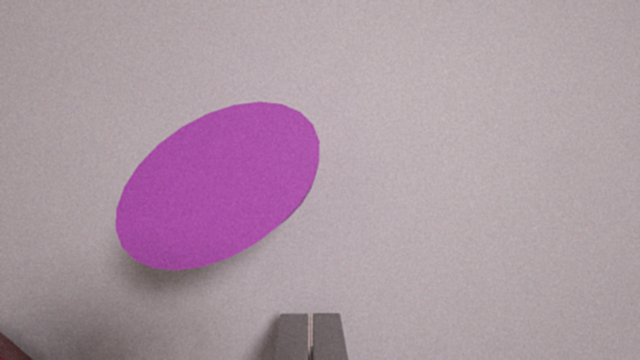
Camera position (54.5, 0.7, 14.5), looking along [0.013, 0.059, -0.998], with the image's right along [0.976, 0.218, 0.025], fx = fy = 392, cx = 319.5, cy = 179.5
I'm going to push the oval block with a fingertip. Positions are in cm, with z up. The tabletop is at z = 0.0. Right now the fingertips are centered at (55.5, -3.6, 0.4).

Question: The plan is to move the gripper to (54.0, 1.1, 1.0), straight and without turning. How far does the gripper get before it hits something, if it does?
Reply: About 3.0 cm
